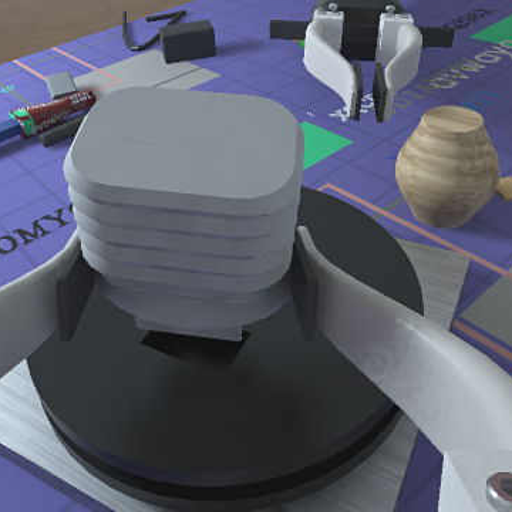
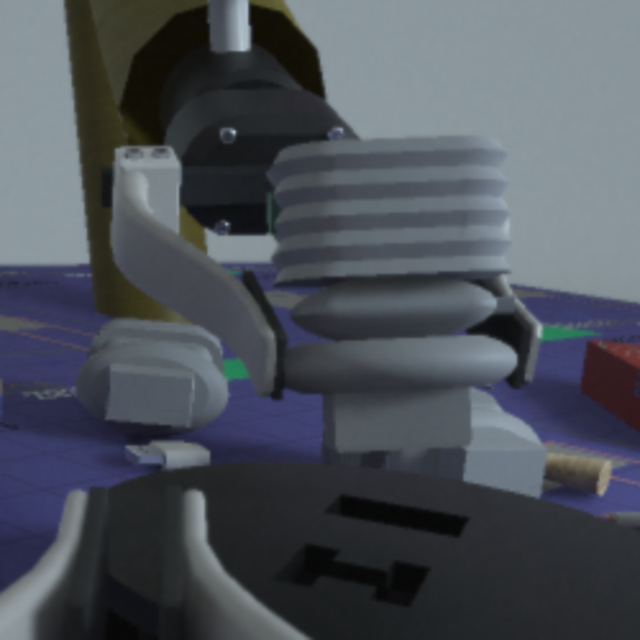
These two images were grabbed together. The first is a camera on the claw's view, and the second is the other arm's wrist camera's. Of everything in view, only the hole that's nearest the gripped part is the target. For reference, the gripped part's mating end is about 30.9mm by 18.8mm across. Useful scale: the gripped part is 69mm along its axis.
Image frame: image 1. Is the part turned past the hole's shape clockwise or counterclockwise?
counterclockwise
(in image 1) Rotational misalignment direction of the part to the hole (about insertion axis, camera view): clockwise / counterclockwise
counterclockwise
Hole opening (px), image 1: (195, 338)
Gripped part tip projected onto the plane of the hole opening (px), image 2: (388, 511)
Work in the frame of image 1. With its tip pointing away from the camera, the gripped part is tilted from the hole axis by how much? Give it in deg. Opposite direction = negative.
12
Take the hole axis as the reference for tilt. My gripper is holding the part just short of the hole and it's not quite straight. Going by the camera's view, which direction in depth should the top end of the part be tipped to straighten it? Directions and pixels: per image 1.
Away from the camera
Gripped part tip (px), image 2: (396, 447)
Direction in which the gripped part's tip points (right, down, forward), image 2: [0.04, 1.00, -0.01]
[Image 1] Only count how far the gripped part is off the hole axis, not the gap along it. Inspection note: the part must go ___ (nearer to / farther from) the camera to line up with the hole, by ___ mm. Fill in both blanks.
Farther from, 2.8 mm
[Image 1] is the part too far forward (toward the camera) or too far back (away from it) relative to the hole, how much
too far forward, 2.8 mm
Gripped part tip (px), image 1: (193, 309)
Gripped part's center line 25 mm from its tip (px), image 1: (191, 257)
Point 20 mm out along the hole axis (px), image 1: (187, 292)
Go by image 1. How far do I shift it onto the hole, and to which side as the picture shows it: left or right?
0.9 mm to the left
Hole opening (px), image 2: (397, 515)
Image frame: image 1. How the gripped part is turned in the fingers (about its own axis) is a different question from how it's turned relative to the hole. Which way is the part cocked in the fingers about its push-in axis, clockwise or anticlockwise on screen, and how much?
clockwise, 8°
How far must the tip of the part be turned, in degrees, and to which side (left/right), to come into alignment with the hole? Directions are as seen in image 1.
4 degrees, right
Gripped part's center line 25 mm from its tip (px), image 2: (391, 340)
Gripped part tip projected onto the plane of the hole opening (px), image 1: (199, 344)
